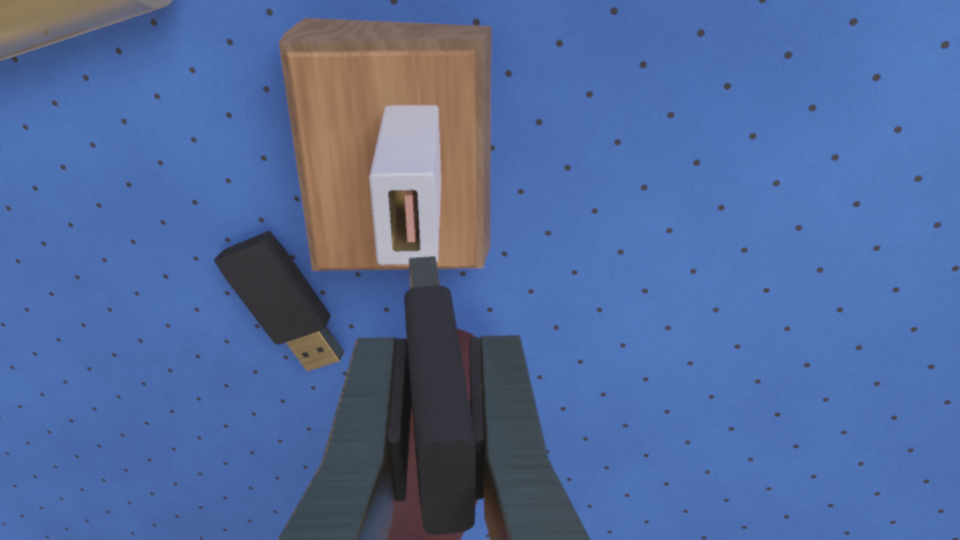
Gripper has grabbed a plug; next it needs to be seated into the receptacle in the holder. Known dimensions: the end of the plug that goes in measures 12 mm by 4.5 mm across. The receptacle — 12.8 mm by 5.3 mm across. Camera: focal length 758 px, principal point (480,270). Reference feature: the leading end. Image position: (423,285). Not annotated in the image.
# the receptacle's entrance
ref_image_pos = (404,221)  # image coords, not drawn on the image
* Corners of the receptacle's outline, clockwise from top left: (387,190), (417,189), (420,251), (392,251)
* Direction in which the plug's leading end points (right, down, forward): [-0.13, -0.58, 0.80]
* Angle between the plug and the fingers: 6°
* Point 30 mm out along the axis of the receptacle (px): (392,321)
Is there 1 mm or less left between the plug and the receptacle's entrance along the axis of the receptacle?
No
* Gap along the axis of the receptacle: 14.6 mm
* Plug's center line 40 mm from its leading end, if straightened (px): (411,467)
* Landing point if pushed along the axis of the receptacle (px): (426,240)
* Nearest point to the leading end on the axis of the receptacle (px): (399,265)
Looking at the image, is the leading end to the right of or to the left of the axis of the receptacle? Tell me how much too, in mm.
Right, 4.2 mm
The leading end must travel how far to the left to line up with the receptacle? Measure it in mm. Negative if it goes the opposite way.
4.2
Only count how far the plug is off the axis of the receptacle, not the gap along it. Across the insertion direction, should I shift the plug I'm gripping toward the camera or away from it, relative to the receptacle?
I should shift it toward the camera.
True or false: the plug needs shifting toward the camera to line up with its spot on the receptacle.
True
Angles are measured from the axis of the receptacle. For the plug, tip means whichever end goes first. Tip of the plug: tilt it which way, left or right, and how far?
6° to the right
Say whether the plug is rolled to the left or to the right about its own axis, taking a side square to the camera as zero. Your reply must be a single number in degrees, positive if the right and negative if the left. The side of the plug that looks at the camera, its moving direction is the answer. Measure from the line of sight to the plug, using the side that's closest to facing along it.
3
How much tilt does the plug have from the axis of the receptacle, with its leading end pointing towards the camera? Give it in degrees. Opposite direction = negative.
2
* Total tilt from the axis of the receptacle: 7°
